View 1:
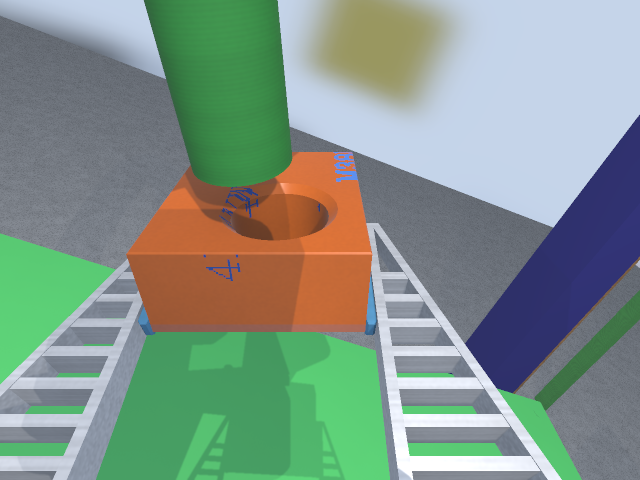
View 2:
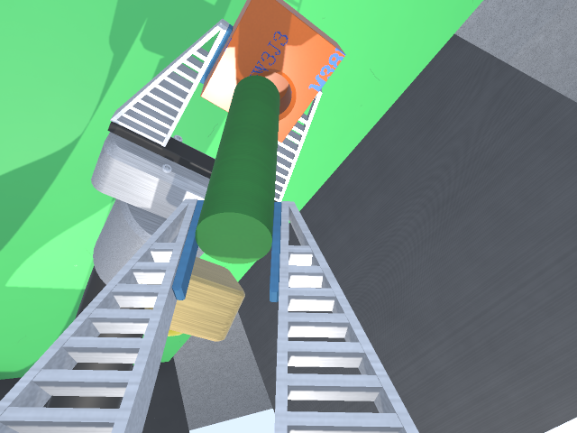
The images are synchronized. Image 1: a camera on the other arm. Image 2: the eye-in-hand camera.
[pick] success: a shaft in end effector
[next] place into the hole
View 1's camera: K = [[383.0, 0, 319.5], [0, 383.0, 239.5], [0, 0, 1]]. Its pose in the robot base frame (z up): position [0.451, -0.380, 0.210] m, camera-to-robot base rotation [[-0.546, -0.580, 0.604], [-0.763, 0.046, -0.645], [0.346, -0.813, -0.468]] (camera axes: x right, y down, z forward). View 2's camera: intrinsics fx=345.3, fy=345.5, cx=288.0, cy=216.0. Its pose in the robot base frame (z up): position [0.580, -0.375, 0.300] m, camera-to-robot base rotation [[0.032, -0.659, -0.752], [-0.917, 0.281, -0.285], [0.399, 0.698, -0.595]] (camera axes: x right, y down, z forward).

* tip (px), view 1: [242, 160]
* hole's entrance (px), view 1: [279, 208]
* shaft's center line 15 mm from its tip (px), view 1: [226, 73]
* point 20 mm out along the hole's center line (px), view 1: [272, 102]
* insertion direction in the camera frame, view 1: [0.00, 0.83, 0.55]
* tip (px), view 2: [256, 98]
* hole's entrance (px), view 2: [269, 97]
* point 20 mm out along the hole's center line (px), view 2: [271, 117]
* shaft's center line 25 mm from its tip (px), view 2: [251, 132]
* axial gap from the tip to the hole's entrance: 10 mm
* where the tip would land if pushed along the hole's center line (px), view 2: [256, 89]
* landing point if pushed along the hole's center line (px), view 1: [248, 208]
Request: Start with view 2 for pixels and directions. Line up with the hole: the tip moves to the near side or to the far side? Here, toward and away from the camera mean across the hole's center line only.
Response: far side
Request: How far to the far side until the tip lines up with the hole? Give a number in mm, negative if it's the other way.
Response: 4
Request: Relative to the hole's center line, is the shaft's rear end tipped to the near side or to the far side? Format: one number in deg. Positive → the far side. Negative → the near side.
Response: 4
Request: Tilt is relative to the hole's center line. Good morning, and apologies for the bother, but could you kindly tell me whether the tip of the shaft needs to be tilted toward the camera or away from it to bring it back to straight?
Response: Away
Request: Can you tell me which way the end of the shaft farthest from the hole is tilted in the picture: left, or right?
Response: Left
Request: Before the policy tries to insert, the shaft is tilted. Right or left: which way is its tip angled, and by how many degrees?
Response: Right, 5 degrees
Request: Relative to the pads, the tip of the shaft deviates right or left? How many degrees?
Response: 0°
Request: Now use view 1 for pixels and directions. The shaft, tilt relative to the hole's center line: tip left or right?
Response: right
